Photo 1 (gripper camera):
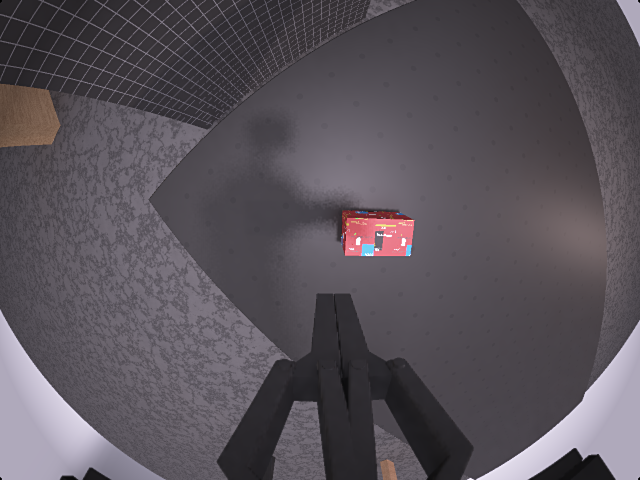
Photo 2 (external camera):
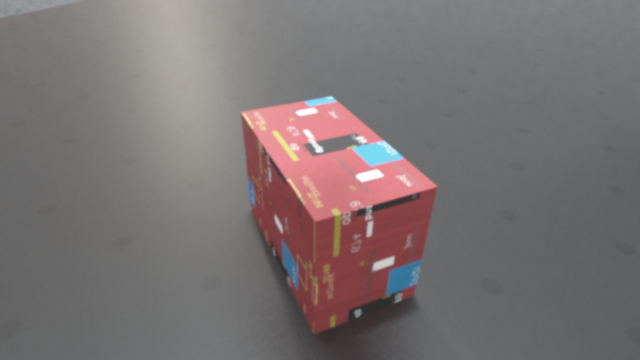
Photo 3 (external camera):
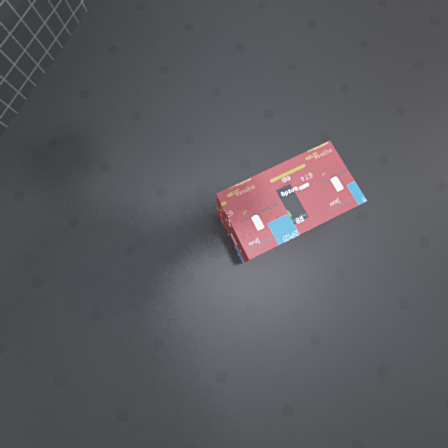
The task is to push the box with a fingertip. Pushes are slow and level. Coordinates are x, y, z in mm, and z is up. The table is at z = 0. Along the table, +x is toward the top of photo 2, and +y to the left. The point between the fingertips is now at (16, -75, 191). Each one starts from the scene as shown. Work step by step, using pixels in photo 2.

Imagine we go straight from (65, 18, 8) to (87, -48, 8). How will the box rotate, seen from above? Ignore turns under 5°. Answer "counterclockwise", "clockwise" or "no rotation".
Center of mass: (324, 200)
Path: (166, 239) to (323, 208)
Looking along the push, its line passes 16 mm left of the center of mass.
Pushing on the left turns it clockwise.
Answer: clockwise

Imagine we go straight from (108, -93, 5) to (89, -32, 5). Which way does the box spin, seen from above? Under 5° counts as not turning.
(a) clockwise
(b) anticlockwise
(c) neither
Center of mass: (324, 200)
Path: (411, 189) to (289, 211)
Looking along the push, its line passes 23 mm right of the center of mass.
Pushing on the right turns it counterclockwise.
Answer: b

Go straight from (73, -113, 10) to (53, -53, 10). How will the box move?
Center of mass: (324, 200)
Path: (471, 228) to (337, 260)
Looking along the push, its line passes 18 mm left of the center of mass.
Pushing on the left turns it clockwise.
Answer: It slides, and turns clockwise by about 25° (seen from above).
